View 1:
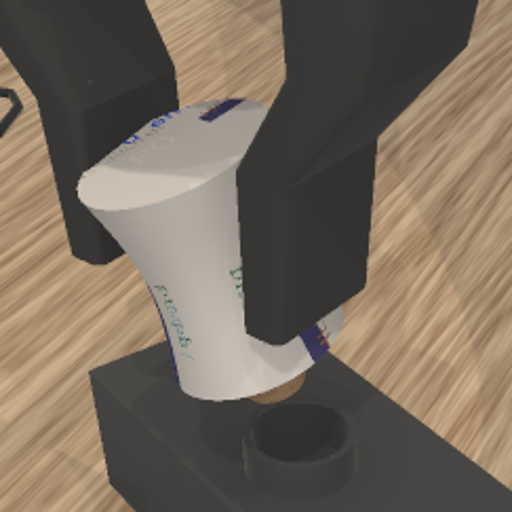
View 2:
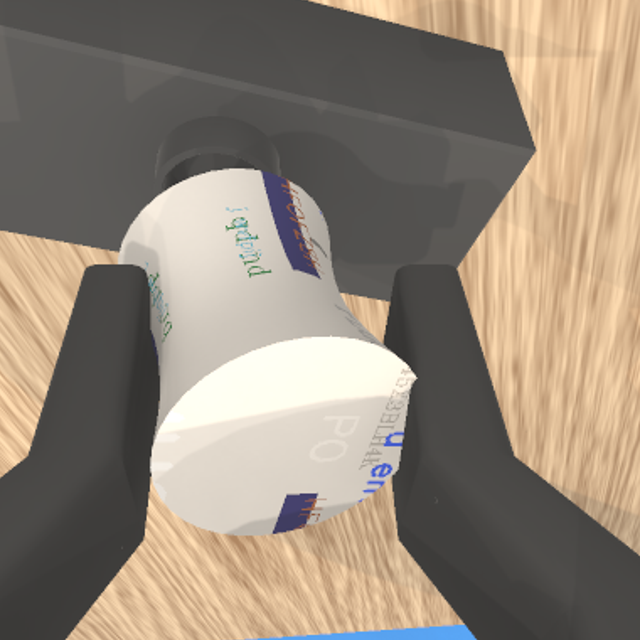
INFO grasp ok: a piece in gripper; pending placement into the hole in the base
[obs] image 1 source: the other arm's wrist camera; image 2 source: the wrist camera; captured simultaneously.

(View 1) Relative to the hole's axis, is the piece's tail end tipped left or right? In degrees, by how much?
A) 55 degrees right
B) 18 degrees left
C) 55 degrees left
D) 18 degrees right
B

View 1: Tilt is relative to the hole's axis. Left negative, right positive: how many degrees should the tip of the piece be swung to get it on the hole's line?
-18°
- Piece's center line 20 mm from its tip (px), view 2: (242, 308)
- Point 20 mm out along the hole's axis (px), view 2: (210, 284)
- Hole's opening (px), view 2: (216, 196)
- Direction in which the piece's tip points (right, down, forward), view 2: [-0.25, -0.59, 0.77]
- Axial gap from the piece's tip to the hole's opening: 0.0134 m
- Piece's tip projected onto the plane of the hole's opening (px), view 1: (279, 443)
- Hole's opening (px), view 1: (299, 430)

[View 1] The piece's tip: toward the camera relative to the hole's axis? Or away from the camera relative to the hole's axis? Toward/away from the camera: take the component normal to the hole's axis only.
Toward

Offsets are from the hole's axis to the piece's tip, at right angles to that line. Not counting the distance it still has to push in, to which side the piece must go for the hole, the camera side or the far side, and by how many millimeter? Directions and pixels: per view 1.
To the far side, 3.8 mm.
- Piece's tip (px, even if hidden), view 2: (213, 229)
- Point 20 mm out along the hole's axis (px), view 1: (296, 340)
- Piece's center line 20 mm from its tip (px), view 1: (234, 290)
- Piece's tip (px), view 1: (277, 384)
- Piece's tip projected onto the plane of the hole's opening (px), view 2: (217, 172)
